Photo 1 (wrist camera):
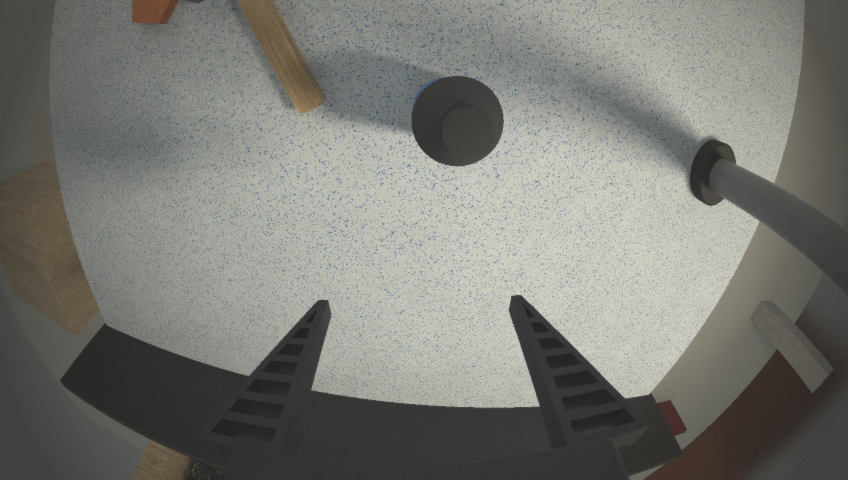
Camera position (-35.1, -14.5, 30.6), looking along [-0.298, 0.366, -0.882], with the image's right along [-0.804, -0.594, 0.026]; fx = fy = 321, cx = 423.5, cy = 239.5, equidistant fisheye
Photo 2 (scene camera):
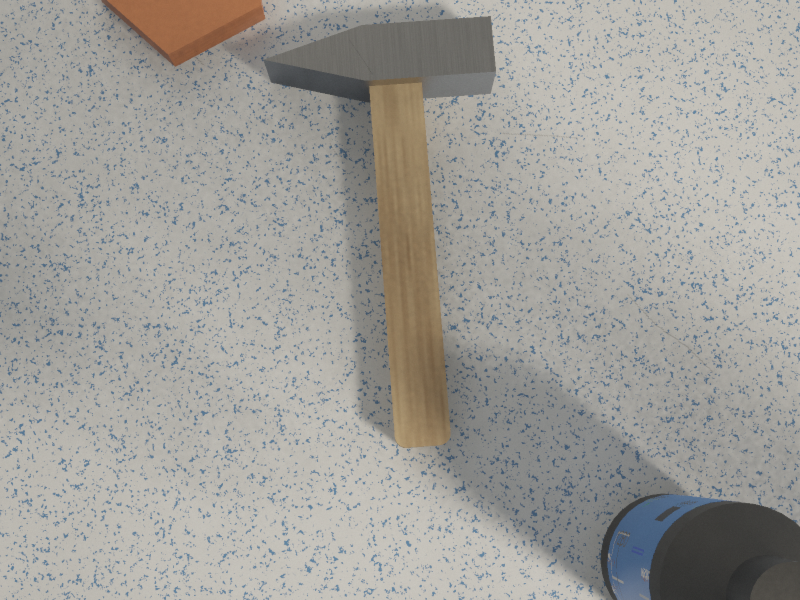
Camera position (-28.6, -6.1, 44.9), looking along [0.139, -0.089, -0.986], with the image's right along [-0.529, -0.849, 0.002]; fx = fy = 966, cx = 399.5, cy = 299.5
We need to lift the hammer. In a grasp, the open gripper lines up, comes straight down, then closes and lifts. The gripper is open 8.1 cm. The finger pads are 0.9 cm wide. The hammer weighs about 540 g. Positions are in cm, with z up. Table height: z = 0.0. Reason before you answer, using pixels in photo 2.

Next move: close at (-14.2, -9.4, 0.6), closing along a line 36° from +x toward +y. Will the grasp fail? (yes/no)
Open fingertips: (218, 134) and (375, 195)
Their height above the table: 0.6 cm
Way in: a finger hits the hammer at (380, 199).
Answer: yes
